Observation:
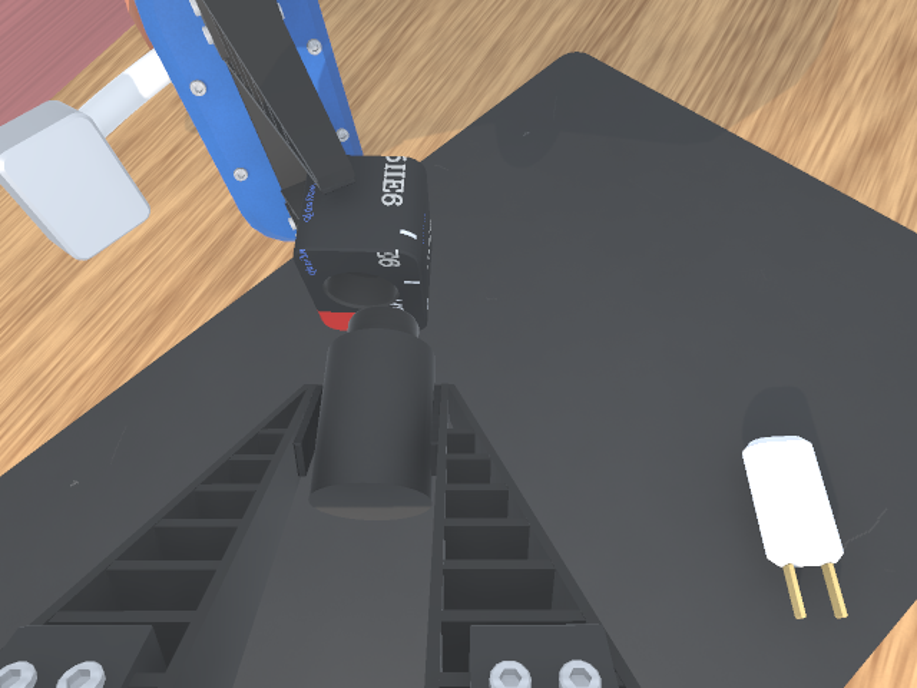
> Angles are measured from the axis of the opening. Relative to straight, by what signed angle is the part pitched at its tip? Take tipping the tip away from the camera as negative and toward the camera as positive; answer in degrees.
-8°
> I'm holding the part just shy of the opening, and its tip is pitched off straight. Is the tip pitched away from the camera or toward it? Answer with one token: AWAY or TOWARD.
AWAY
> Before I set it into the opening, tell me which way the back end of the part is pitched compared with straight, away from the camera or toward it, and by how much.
Toward the camera by 8°
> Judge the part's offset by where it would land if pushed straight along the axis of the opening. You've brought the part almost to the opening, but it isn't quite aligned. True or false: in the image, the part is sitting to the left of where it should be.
False
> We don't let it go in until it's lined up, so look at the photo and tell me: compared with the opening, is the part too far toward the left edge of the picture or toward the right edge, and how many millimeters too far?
Toward the right edge, 6.6 mm
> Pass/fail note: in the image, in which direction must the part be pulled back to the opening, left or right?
Left
